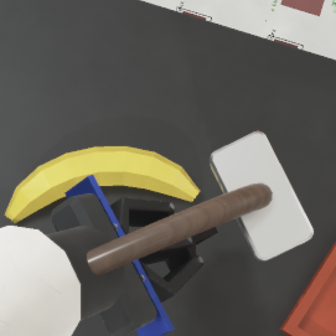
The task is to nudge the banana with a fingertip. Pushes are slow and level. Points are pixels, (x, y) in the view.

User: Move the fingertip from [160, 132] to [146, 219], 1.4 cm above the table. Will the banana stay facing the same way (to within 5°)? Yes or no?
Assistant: No
